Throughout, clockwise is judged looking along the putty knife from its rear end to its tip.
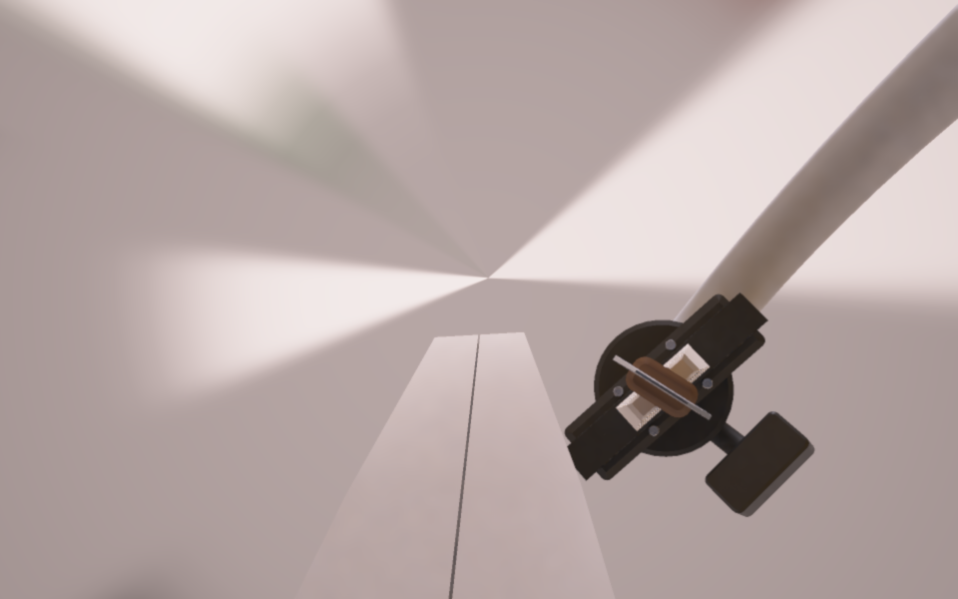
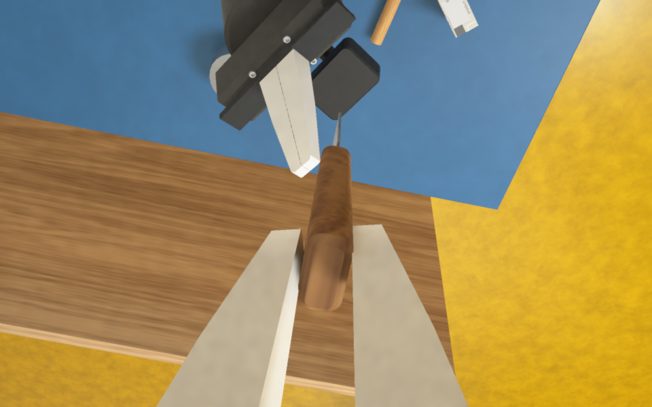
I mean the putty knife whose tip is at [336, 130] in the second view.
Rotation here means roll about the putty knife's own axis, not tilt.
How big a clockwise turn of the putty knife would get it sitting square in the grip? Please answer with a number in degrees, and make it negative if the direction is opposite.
-15
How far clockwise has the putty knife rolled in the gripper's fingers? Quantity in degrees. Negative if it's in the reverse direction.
15
